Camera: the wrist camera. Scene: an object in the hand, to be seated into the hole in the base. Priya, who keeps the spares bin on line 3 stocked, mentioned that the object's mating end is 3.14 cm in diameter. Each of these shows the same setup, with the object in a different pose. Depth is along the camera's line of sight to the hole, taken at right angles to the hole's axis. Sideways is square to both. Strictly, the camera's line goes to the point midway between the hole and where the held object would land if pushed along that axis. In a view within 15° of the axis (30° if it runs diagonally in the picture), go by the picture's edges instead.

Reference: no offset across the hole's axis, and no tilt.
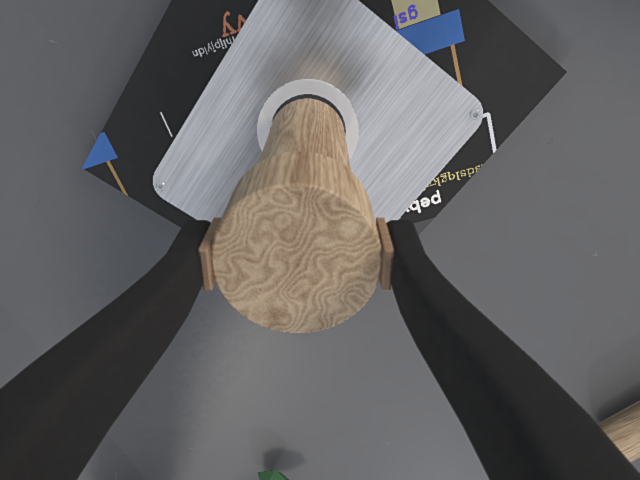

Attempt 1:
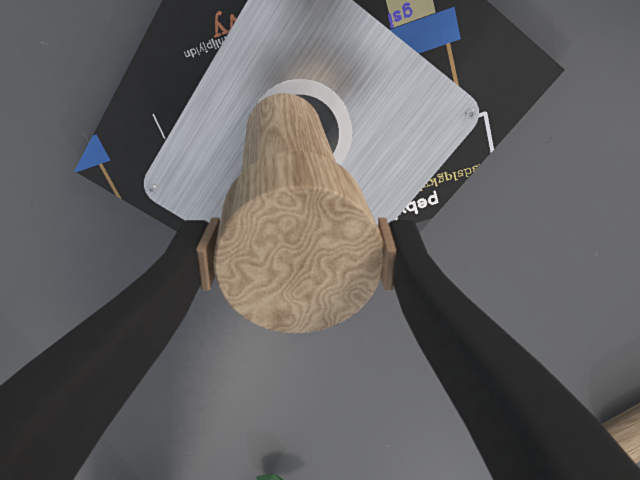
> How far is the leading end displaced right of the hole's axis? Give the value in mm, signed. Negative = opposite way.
-6.8
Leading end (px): [284, 131]
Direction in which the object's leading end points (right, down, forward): [-0.10, -0.47, 0.88]
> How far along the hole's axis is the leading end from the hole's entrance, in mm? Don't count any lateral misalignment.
Hard to tell from nearly end-on: roughly 0 to 18 mm. A look from the side would help.

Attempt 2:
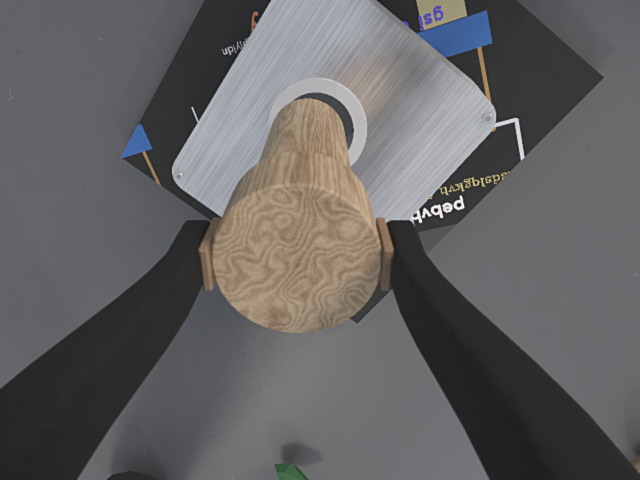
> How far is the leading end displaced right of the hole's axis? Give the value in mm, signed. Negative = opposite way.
-2.3
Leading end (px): [307, 136]
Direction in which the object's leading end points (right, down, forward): [0.00, -0.45, 0.89]
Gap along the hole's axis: 10.1 mm

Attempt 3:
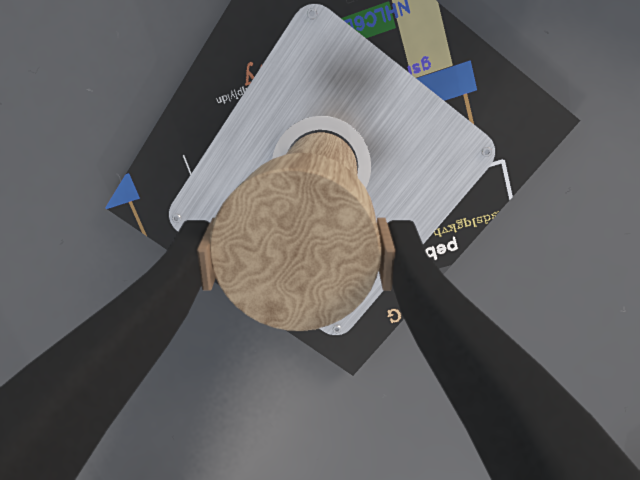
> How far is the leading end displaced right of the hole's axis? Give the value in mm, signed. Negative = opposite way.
0.1
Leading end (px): [320, 169]
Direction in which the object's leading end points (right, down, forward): [0.06, -0.31, 0.95]
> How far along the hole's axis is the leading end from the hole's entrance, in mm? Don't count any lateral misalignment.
Hard to tell from nearly end-on: roughly 0 to 21 mm. A look from the side would help.

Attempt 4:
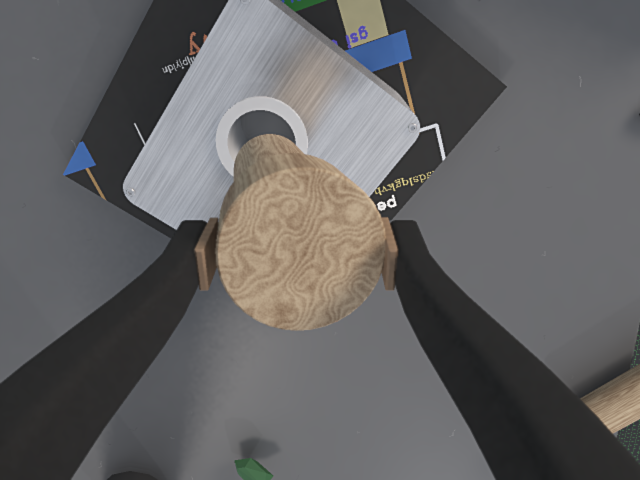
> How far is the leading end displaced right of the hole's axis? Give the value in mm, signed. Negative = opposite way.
7.3
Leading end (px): [270, 170]
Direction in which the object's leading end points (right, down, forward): [-0.16, -0.30, 0.94]
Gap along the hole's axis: 28.1 mm

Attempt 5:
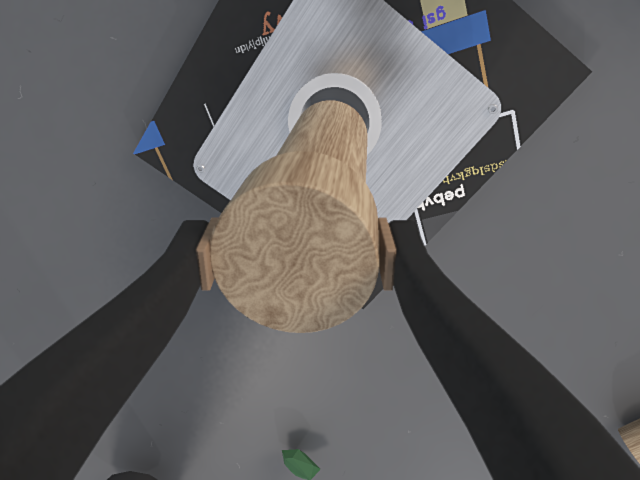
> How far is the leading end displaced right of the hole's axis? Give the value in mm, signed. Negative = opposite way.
0.1
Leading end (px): [330, 138]
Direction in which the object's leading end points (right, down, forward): [0.10, -0.44, 0.89]
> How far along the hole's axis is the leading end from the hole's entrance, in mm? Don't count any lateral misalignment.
Hard to tell from nearly end-on: roughly 19 to 44 mm. A look from the side would help.
